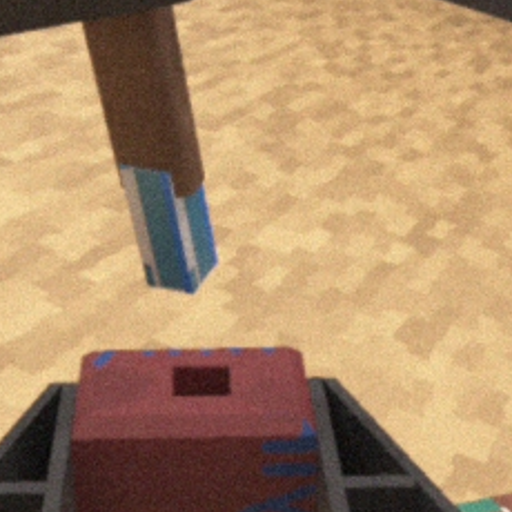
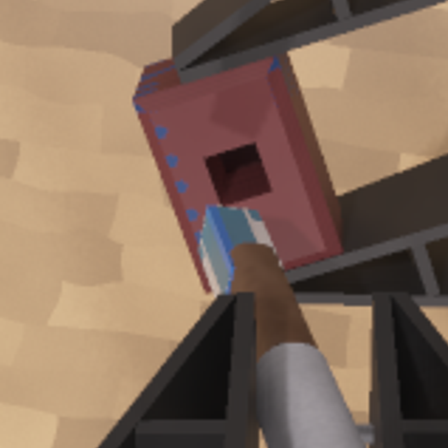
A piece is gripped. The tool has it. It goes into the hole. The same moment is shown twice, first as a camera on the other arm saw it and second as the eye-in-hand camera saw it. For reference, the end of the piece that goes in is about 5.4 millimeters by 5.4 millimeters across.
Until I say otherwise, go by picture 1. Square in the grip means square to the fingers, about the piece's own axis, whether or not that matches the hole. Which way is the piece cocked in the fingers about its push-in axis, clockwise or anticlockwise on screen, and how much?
clockwise, 13°

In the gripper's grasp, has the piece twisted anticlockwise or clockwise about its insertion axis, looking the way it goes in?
Clockwise

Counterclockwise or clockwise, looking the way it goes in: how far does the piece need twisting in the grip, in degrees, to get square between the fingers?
counterclockwise, 13 degrees

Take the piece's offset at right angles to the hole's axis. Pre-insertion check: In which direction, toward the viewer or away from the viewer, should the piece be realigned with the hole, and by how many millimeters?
Toward the viewer, 1 mm

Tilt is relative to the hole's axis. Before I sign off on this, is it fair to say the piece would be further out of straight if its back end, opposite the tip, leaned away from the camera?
No

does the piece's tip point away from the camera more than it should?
yes

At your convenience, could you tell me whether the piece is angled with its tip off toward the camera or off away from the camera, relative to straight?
Away

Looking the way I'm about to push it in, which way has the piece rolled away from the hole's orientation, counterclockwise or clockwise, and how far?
Clockwise, 30°.

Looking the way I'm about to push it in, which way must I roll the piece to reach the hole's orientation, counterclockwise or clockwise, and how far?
Counterclockwise, 30°.

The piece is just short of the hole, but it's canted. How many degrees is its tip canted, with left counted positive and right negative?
-9°

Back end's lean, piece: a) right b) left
b

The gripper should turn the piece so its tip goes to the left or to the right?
So the tip goes to the left.

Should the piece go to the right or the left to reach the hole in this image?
The right

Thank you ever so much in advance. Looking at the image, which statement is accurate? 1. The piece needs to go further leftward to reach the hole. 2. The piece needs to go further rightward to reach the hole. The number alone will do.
2
